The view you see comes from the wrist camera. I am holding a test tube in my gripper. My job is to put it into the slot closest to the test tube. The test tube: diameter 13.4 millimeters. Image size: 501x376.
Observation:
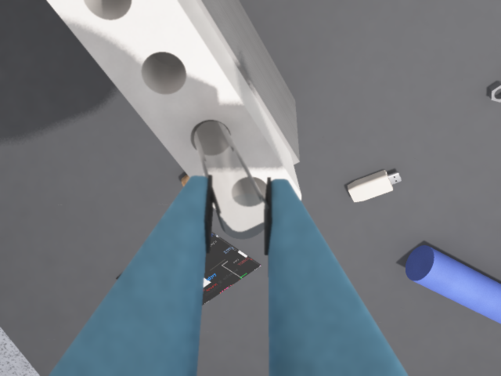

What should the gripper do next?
Tilt the test tube's rear end 8° left and 10° farther from the camera, pivoting on its leading end. Move the test tube 1.2 mm farther from the camera. Then slide it straight in.
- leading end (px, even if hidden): (211, 137)
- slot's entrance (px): (210, 138)
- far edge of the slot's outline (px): (210, 155)
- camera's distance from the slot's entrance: 18.1 cm
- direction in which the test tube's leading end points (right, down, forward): [-0.21, -0.44, 0.87]
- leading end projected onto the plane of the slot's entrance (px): (211, 135)
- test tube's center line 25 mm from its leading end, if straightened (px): (211, 173)
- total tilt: 13°
